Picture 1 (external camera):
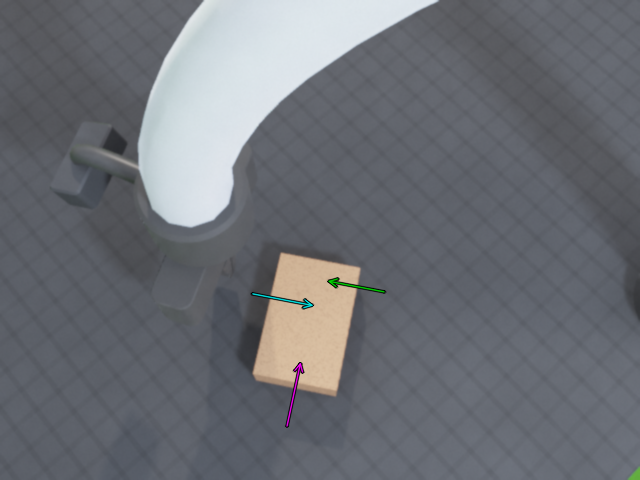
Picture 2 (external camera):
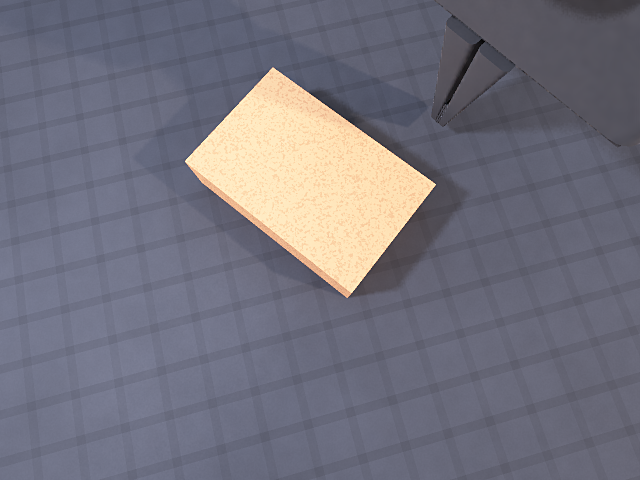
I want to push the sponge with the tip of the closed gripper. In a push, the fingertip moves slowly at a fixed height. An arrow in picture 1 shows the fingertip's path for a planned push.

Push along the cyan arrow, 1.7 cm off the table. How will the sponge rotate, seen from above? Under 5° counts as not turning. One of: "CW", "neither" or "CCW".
CW
